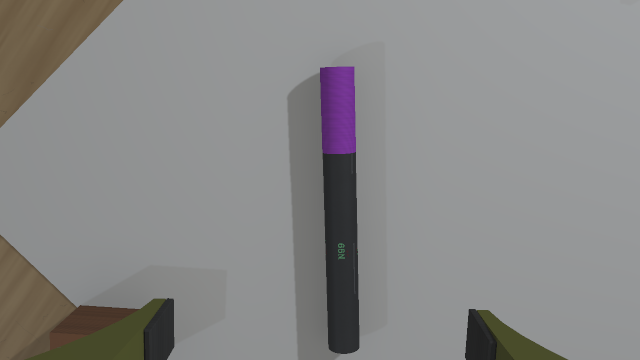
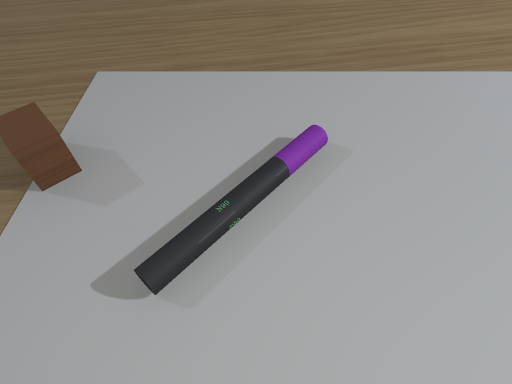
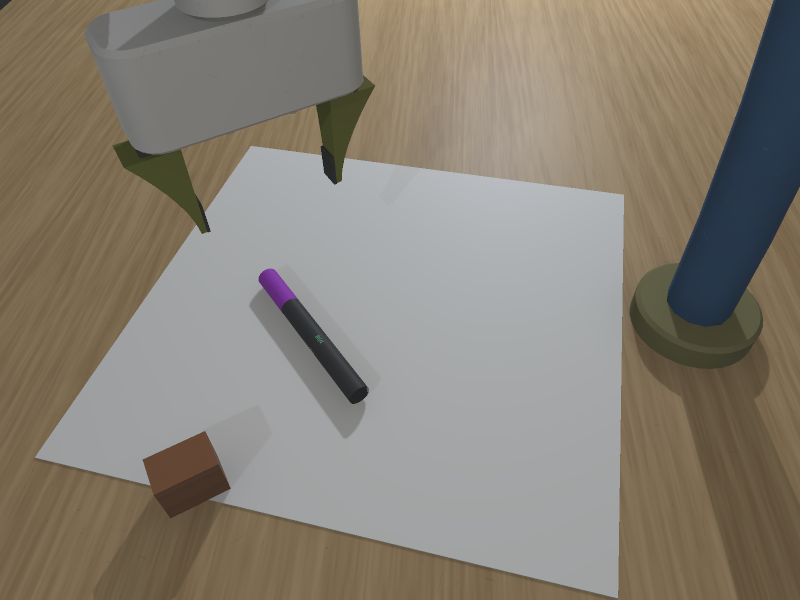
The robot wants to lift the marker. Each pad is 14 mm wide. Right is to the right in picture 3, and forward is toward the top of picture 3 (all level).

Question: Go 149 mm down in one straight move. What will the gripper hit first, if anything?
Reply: The table
